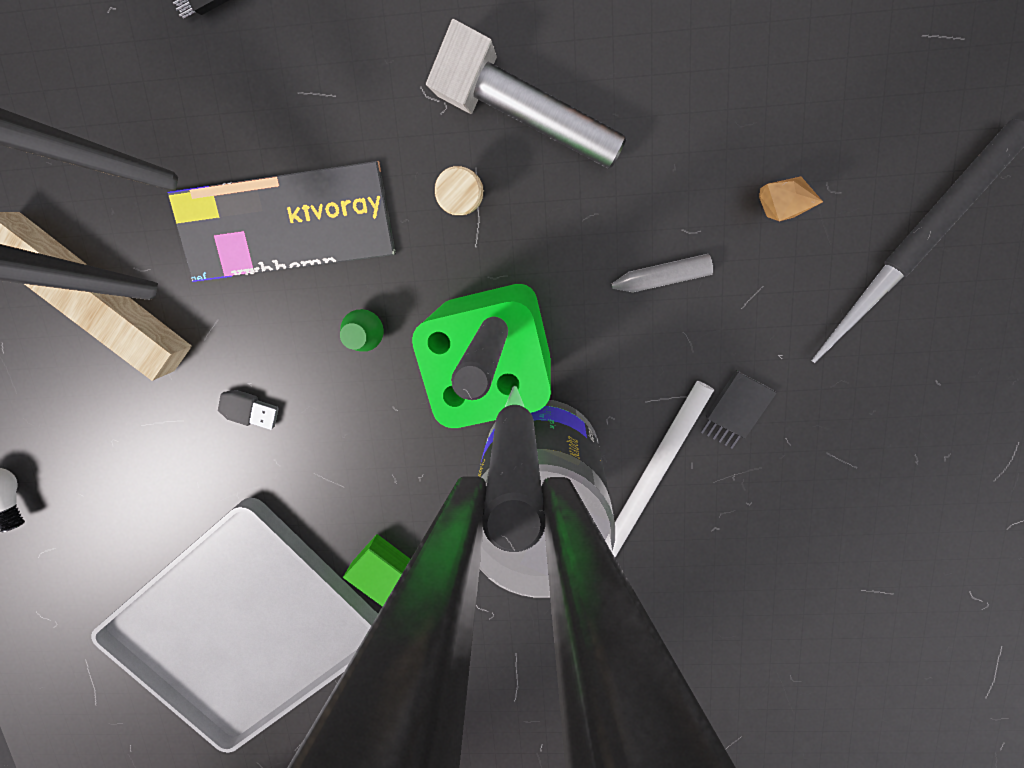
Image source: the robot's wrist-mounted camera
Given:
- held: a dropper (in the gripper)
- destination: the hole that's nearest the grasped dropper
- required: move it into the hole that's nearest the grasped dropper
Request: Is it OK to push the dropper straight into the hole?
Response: Not yet. Tilt the dropper's back end 6° away from the viewer, pivoting on its tip. Shift the dropper 2.9 mm to the left and 3.1 mm away from the viewer. Then guide it straight in.
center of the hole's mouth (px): [508, 384]
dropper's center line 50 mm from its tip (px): [514, 419]
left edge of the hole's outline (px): [496, 381]
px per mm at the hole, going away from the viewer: 2.3
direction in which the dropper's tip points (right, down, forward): [0.01, -0.19, 0.98]
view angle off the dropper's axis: 11°
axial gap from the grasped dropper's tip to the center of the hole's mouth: 13.5 mm
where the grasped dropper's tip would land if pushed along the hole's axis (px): [516, 378]
